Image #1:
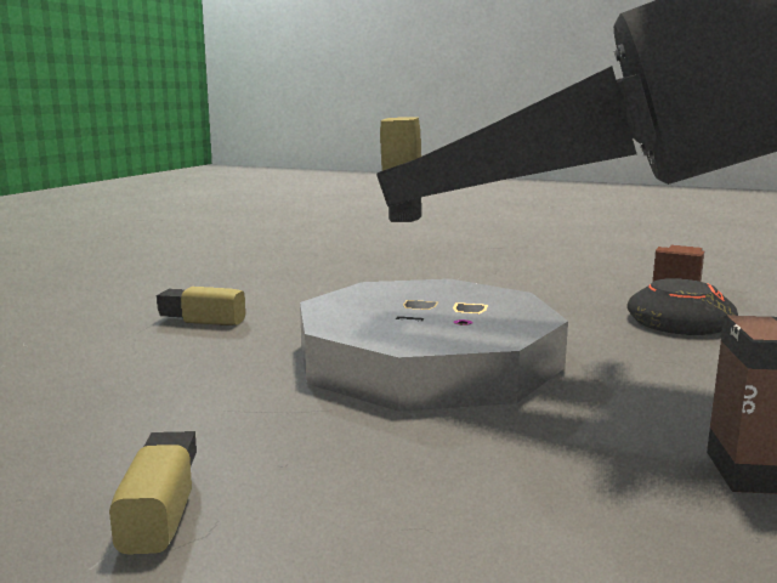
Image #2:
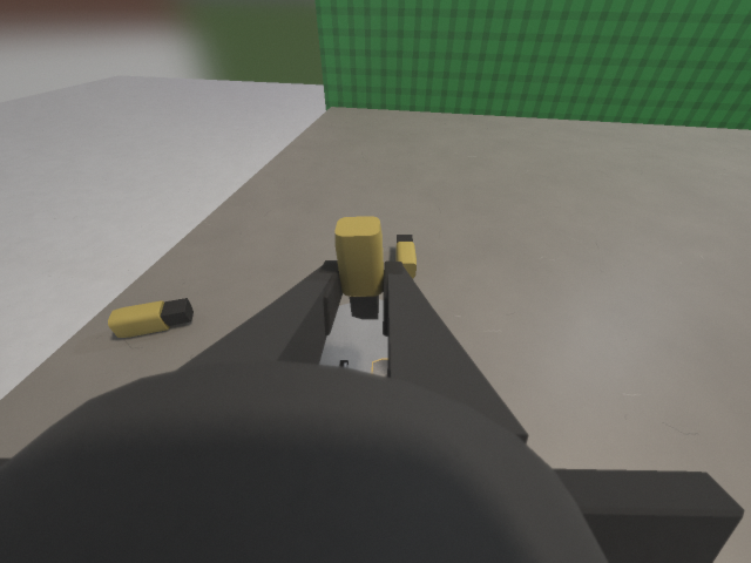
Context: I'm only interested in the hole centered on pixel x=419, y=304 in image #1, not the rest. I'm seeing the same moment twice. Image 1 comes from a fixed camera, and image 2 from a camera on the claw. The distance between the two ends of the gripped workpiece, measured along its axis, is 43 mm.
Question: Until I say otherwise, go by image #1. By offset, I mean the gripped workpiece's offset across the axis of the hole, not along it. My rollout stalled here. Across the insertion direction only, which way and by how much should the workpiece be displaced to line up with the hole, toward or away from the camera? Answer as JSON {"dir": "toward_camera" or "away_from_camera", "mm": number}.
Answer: {"dir": "away_from_camera", "mm": 7.9}

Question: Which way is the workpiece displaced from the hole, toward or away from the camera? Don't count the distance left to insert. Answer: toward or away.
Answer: toward

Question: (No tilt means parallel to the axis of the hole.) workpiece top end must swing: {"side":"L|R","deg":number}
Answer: {"side":"R","deg":3}

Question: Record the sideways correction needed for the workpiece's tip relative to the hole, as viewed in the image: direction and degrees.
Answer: Left, 3°

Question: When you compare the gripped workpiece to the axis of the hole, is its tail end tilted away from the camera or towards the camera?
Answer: Towards

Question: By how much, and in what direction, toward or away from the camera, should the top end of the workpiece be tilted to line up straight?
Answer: 2° away from the camera
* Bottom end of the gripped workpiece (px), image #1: [404, 219]
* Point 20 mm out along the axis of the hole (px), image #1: [420, 263]
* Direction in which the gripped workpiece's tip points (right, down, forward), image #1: [0.05, 0.95, 0.30]
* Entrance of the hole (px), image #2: [384, 370]
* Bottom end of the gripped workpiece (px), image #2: [365, 309]
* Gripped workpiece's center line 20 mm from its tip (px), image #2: [362, 274]
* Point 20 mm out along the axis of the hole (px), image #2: [385, 348]
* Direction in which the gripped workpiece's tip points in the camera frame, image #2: [0.03, 0.78, 0.63]
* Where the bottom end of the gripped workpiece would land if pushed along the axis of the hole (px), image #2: [367, 361]
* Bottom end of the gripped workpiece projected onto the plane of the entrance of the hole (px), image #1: [403, 309]

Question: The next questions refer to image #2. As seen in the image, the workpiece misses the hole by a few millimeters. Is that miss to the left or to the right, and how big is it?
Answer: To the left, 9.0 mm

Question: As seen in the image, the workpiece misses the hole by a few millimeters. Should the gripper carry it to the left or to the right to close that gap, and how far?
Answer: To the right, 9.0 mm
